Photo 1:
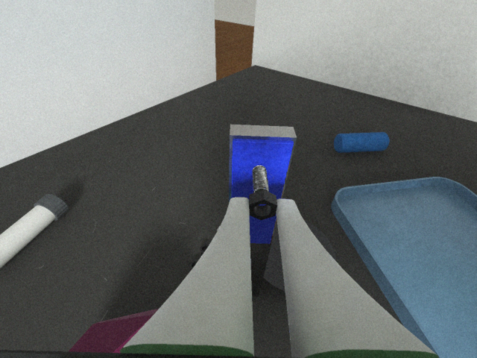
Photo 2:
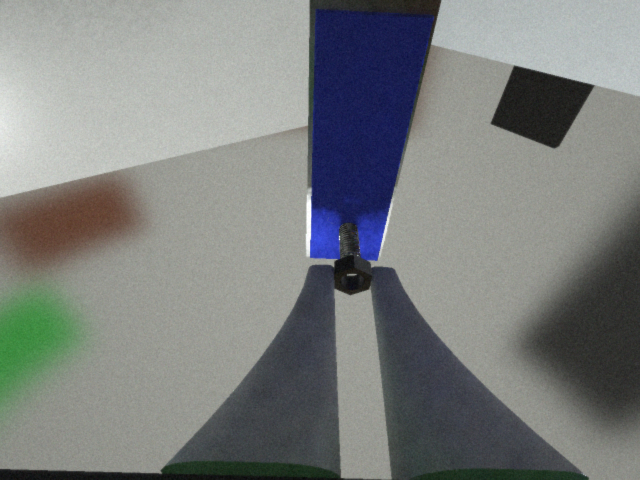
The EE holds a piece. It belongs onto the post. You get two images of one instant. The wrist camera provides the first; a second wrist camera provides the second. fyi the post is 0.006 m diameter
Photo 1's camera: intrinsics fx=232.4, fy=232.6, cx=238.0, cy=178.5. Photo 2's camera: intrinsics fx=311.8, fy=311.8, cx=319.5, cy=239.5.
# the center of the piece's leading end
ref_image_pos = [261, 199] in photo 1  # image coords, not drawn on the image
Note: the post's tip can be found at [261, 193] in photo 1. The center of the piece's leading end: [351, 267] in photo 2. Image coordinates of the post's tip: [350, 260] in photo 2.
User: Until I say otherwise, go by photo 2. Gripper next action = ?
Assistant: It's lined up and straight, so slide it straight on.

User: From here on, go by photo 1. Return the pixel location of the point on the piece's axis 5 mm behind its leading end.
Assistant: [262, 210]

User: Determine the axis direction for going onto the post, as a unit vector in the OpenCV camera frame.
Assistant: [0.01, -0.67, 0.74]

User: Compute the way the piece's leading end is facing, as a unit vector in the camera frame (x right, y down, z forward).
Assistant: [0.01, -0.67, 0.74]

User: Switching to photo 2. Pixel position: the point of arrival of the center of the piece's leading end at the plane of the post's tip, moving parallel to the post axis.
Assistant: [350, 260]

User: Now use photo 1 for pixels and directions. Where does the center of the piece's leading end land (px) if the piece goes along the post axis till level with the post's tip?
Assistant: [261, 194]

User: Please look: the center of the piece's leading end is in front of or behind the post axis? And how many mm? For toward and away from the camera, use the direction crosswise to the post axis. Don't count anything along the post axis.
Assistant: 0 mm

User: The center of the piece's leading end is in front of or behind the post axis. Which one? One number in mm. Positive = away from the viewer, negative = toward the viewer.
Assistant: 0
